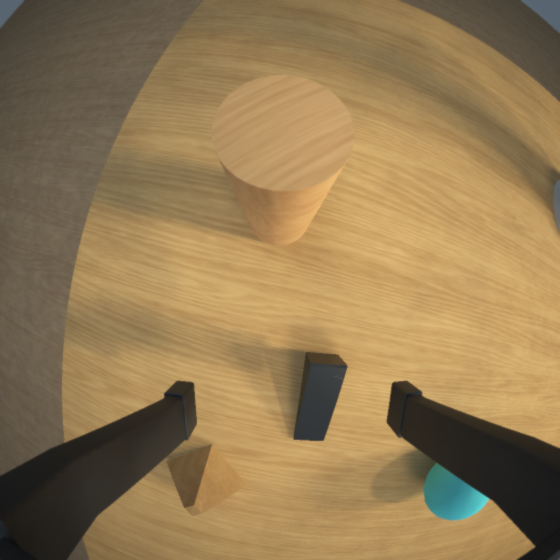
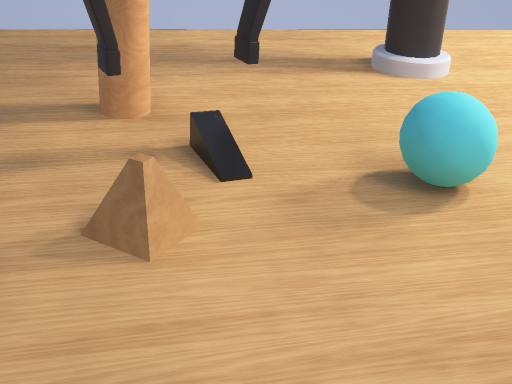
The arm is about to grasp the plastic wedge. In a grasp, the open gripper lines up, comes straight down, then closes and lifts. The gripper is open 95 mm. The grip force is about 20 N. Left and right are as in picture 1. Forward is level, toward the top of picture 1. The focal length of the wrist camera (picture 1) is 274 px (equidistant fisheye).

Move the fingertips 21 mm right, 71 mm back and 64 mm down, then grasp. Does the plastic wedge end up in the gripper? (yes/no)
no

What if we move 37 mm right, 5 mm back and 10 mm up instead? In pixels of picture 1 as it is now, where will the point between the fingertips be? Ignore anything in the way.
[373, 422]

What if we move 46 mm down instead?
[289, 376]

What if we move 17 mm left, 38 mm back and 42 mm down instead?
[263, 431]

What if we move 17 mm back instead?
[294, 438]

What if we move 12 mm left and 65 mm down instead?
[271, 368]

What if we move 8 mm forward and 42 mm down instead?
[290, 367]

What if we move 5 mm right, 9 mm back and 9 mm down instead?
[302, 416]
